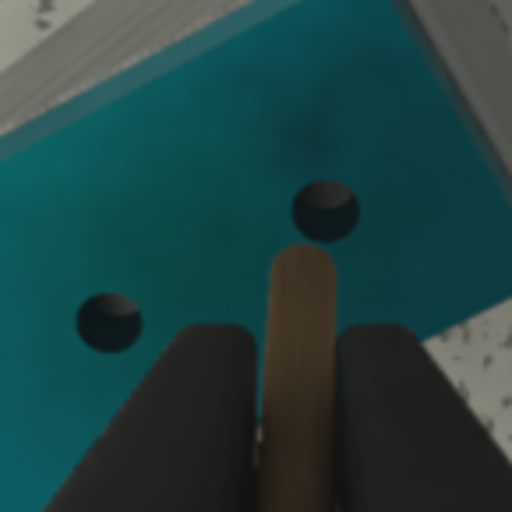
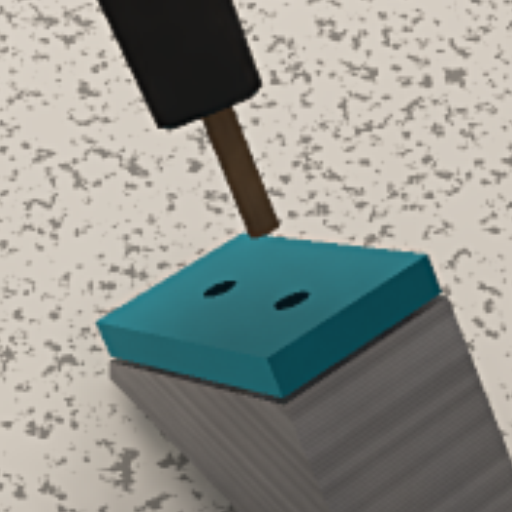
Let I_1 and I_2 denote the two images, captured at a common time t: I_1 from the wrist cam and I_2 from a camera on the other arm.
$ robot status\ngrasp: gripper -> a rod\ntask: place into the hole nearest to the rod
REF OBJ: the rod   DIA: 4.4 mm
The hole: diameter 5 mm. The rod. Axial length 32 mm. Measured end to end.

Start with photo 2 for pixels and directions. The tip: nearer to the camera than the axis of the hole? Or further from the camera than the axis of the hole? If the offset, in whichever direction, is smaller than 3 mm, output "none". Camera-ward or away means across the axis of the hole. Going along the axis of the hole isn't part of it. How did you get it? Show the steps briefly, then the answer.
Photo 2: tip at [264, 230], hole at [291, 300]
Photo 1: tip at [303, 273], hole at [325, 211]
Let g be the gap along the axis, d the offset away from photo 2's camera, and s the offset to the right in photo 2
s ≈ 0.1 mm
In photo 2 it looks 9.8 mm out along the axis: 0.94 g + 0.33 d = 9.8
In photo 1 it looks -1.5 mm across the axis (right is positive): -1.0 d - 0.01 s = -1.5
Solving: g = 9.9 mm, d = 1.5 mm
Answer: none
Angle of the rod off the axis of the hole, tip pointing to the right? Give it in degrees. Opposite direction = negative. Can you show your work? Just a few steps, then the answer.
Tip at [264, 230]
10 mm back along its center line: [236, 161]
If it were straight, that would be at [236, 161]
The difference has a component of 0.0 px to the right
At about 7.73 px/mm, that's 0.0 / 7.73 = 0.0 mm
Its rear end leans asin(0.0 / 10) = 0° that way
Answer: 0
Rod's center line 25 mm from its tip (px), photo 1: [295, 484]
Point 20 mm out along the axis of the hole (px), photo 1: [326, 350]
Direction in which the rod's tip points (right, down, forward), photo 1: [0.02, -0.28, 0.96]
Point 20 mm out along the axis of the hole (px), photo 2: [236, 163]
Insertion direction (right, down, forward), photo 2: [0.36, 0.87, 0.34]
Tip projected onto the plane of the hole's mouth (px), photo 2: [291, 296]
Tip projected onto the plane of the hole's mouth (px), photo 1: [304, 210]
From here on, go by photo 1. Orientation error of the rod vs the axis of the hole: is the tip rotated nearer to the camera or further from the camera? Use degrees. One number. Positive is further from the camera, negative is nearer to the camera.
0
